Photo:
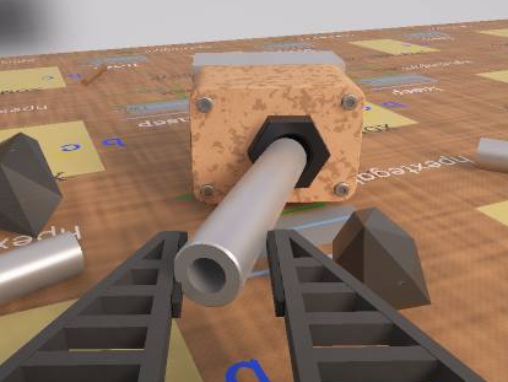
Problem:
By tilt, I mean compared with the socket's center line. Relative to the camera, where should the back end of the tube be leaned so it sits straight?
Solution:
Away from the camera
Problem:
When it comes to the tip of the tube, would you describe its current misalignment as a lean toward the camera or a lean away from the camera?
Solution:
Away
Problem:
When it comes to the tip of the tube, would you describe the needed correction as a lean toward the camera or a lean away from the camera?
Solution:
Toward
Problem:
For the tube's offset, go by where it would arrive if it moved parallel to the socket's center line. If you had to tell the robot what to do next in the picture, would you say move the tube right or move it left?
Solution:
I'd say move it right.
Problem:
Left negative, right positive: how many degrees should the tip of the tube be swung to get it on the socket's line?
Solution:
-14°
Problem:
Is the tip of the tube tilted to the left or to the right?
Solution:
The tip is tilted to the right.
